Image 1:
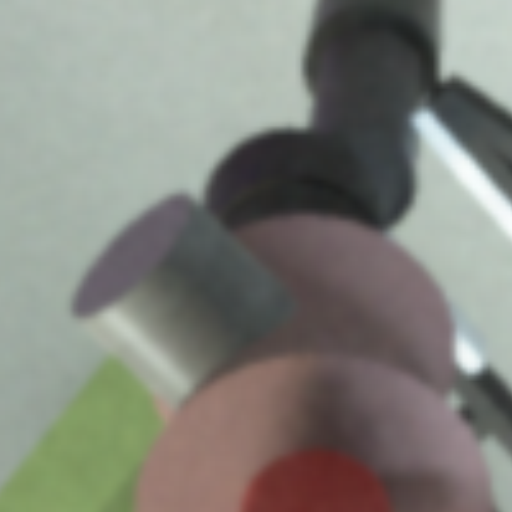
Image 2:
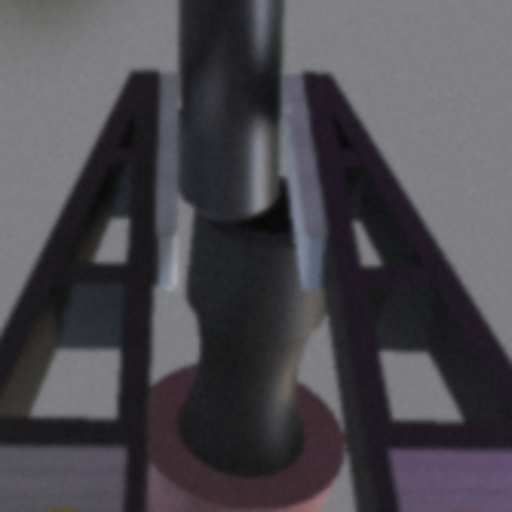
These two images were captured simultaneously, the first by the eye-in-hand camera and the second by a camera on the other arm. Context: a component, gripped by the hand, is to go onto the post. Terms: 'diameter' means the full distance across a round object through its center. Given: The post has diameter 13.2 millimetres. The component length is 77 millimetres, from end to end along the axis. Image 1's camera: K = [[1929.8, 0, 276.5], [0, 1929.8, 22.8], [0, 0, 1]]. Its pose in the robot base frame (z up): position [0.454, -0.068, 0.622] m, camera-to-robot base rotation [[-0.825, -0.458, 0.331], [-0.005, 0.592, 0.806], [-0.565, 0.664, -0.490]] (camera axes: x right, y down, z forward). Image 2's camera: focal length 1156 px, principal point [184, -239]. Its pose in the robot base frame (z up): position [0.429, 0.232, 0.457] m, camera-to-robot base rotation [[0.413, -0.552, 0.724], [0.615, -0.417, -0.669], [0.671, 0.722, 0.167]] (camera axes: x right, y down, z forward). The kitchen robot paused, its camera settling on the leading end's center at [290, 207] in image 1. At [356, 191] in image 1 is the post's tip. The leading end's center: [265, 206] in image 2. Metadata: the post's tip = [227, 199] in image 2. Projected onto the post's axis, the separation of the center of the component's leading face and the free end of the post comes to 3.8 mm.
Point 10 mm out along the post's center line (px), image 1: [351, 231]
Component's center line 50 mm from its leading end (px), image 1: [310, 463]
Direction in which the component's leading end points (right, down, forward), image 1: [-0.03, -0.34, 0.94]
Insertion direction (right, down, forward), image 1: [0.09, -0.34, 0.94]
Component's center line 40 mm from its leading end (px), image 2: [234, 479]
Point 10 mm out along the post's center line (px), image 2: [226, 269]
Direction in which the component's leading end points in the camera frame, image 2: [0.10, -0.99, -0.13]
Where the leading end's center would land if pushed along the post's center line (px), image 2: [266, 180]
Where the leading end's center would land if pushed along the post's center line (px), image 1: [293, 192]

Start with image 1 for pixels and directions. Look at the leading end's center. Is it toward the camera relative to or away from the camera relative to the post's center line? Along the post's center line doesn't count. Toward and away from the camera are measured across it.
Away

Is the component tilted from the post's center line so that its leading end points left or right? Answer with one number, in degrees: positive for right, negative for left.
-7

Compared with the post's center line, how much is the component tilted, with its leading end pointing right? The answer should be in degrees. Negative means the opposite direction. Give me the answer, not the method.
-7

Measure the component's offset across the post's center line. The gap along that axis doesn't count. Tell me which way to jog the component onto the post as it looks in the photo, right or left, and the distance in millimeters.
Right, 6.8 millimeters
